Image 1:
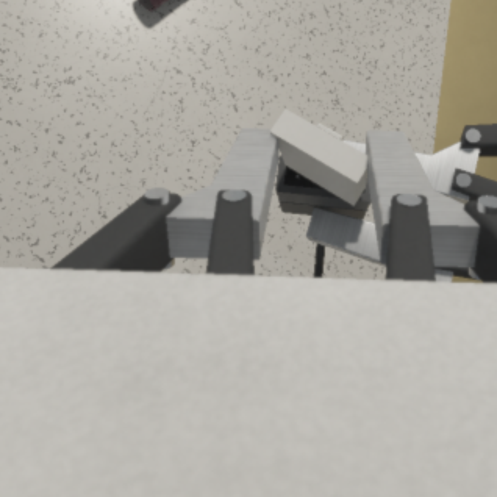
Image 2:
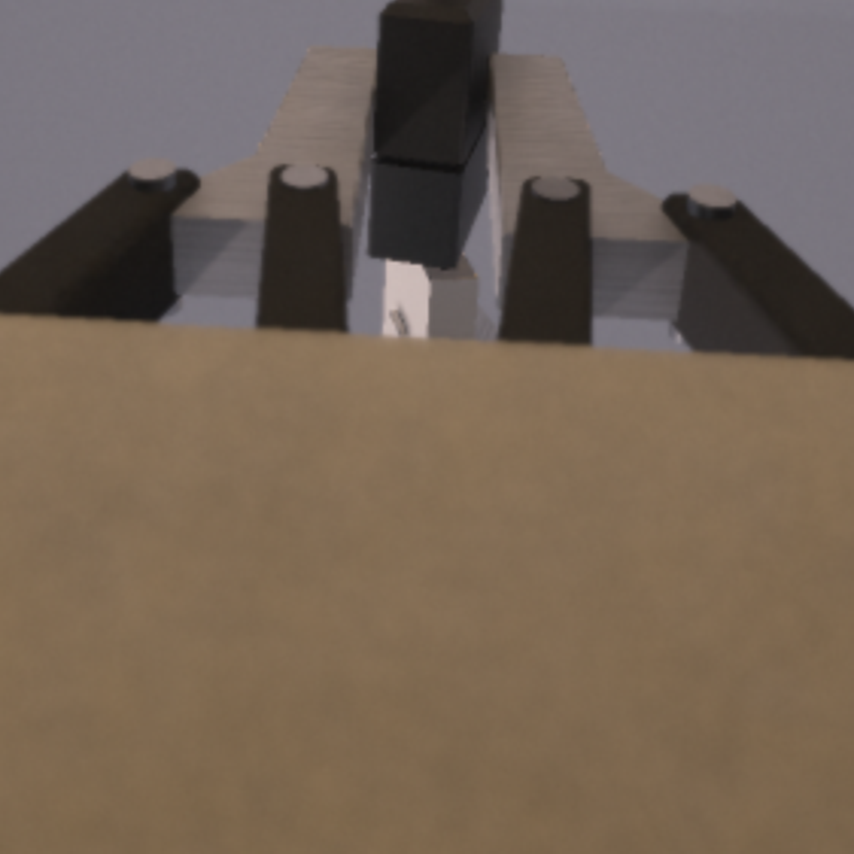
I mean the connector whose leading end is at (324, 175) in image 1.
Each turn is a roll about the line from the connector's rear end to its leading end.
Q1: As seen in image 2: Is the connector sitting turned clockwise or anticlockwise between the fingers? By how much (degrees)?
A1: anticlockwise, 31°
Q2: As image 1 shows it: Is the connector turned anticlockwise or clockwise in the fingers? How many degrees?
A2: clockwise, 31°
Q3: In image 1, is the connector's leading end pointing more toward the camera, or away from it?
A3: away
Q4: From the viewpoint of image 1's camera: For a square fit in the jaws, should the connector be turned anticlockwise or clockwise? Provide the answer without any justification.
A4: anticlockwise
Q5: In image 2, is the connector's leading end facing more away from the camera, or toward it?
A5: toward
